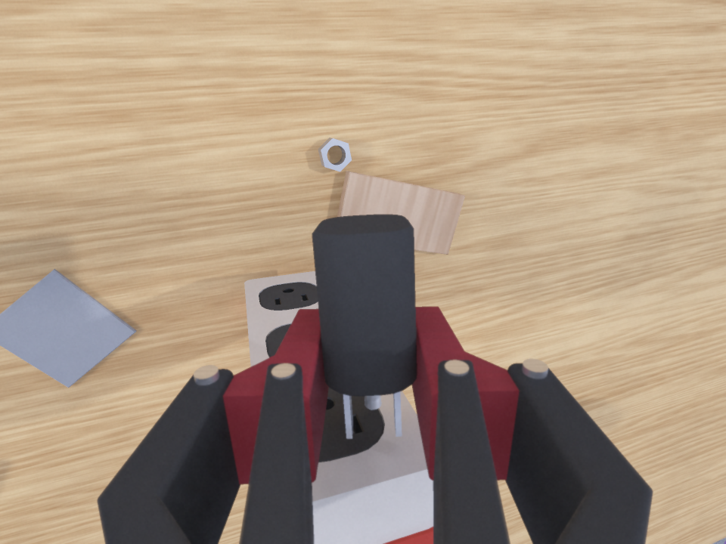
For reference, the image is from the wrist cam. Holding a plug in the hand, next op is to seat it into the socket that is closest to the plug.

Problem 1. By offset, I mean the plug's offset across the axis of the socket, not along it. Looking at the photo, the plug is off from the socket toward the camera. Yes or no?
Yes

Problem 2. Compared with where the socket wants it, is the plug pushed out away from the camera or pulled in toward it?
Pulled in

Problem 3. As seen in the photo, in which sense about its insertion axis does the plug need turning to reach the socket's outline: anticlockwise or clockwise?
anticlockwise

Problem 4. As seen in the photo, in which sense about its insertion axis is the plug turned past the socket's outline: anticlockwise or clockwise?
clockwise

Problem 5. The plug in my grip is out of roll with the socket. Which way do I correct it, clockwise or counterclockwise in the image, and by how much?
Counterclockwise, by 17°.

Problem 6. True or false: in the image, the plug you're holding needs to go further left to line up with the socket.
True

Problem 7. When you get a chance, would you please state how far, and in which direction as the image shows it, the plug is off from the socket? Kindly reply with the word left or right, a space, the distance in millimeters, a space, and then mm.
right 12.4 mm

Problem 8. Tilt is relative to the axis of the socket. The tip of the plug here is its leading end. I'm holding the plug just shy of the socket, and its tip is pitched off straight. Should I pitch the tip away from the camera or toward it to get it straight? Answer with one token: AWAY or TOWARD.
AWAY

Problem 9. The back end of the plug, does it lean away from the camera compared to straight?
Yes

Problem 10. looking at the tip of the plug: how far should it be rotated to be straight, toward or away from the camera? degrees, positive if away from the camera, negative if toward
+6°
